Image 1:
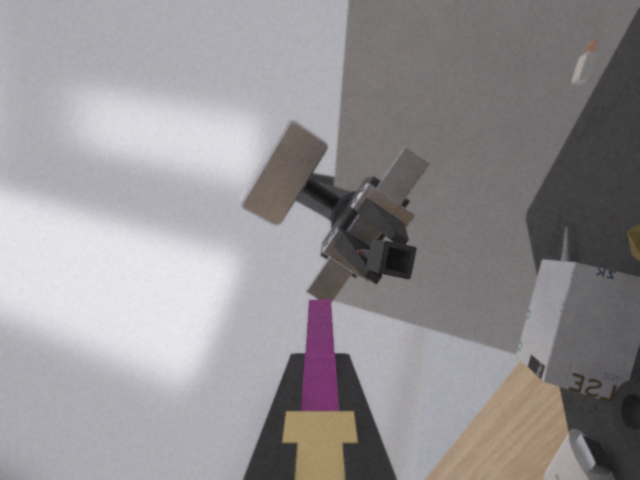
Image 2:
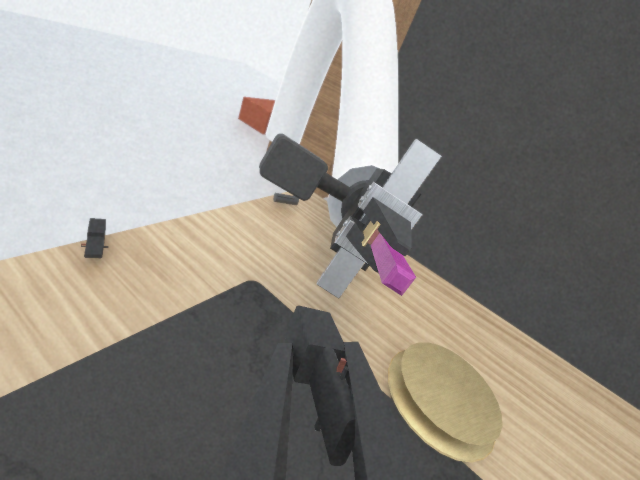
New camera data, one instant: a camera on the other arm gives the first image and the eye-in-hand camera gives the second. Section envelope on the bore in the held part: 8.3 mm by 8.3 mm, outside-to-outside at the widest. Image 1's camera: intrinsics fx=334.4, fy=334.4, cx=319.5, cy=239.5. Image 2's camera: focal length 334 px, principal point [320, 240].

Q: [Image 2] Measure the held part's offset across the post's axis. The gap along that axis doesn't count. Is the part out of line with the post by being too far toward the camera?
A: No
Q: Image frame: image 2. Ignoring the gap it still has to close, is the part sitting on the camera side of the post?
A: No
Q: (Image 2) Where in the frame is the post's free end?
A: [399, 282]
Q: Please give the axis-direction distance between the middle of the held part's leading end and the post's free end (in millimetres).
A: 3.5 mm
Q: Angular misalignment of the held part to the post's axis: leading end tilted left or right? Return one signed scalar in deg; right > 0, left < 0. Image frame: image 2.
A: -16
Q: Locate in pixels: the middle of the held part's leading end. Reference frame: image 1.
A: [398, 260]
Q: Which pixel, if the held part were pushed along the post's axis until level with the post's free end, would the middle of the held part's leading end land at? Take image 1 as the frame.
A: [400, 263]
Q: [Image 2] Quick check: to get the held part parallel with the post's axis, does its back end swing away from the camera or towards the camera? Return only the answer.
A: towards
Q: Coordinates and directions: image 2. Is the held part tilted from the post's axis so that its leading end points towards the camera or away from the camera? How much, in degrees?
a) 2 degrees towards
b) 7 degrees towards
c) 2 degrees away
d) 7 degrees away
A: b
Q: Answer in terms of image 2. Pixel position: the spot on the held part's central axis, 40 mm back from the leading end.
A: [340, 424]
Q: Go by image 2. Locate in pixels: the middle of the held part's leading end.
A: [307, 324]
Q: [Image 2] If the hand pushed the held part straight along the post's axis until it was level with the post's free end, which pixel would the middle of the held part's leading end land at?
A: [308, 319]
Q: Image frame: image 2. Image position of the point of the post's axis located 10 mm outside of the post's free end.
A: [405, 293]
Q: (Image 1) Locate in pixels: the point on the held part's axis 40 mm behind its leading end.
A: [372, 255]
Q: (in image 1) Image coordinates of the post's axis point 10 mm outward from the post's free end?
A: [319, 295]
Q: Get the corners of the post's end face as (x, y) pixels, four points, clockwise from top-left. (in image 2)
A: [398, 272], [410, 280], [401, 291], [389, 283]
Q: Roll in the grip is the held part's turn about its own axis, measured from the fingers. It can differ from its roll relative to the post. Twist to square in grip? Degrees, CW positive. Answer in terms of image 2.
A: -22°
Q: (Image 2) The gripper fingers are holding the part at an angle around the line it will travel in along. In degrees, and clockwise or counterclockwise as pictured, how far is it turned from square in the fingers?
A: 22 degrees, clockwise
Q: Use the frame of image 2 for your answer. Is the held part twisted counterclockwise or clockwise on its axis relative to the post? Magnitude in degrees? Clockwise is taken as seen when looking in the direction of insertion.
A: counterclockwise, 12 degrees
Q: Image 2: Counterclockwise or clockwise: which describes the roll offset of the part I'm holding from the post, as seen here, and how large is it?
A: Counterclockwise, 12°.
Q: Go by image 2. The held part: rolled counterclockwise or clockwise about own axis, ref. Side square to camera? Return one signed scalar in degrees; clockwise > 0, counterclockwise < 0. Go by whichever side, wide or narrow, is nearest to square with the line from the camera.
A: 36
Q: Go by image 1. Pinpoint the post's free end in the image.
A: [319, 307]
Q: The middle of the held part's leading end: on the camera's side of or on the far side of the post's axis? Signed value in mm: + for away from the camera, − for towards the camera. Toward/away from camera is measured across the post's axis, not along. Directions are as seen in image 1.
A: -9.0
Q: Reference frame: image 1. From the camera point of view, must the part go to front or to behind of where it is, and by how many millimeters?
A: To behind, 9.0 mm
